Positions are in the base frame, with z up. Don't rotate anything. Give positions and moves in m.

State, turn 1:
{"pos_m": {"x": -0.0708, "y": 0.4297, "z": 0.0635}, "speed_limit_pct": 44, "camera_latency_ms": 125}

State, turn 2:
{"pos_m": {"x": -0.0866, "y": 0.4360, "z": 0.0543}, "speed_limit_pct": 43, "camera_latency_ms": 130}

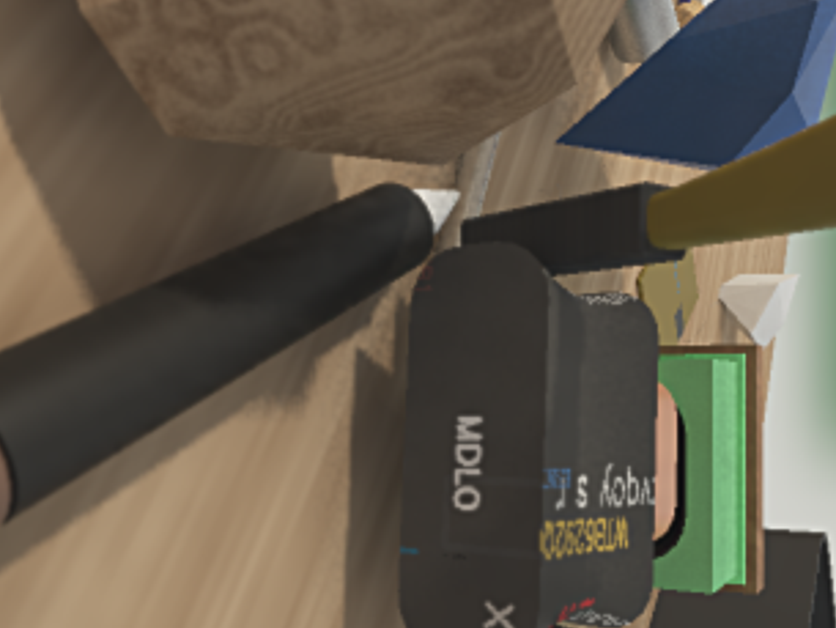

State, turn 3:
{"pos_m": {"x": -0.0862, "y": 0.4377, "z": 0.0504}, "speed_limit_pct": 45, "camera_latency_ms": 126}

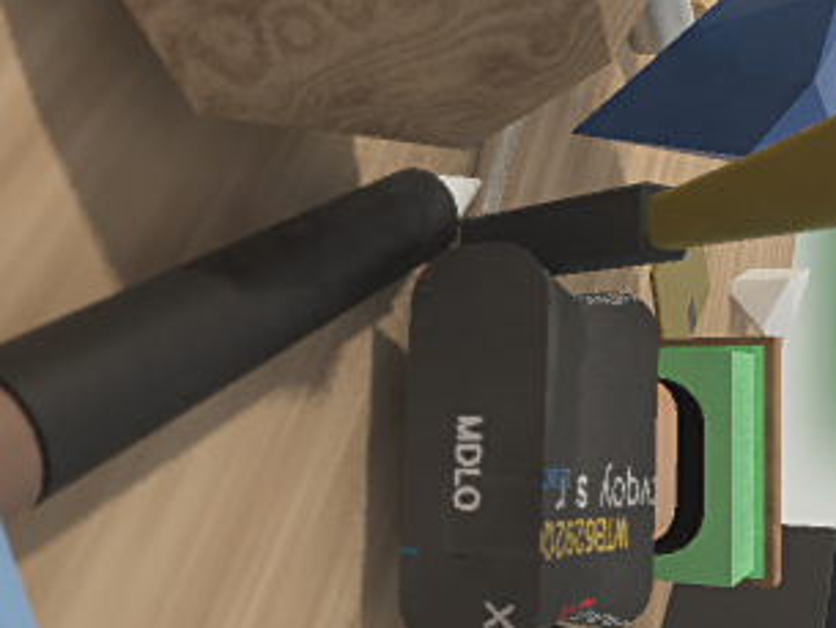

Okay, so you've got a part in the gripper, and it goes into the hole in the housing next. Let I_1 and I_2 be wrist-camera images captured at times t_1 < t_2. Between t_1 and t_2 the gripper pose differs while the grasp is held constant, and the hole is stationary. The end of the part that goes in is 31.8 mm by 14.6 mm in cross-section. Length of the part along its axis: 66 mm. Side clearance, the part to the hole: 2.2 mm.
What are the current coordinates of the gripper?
{"x": -0.0862, "y": 0.4377, "z": 0.0504}
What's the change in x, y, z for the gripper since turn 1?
{"x": -0.0154, "y": 0.0080, "z": -0.0131}
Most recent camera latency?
126 ms
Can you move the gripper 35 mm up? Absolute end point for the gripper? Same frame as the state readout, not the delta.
{"x": -0.0862, "y": 0.4377, "z": 0.0854}
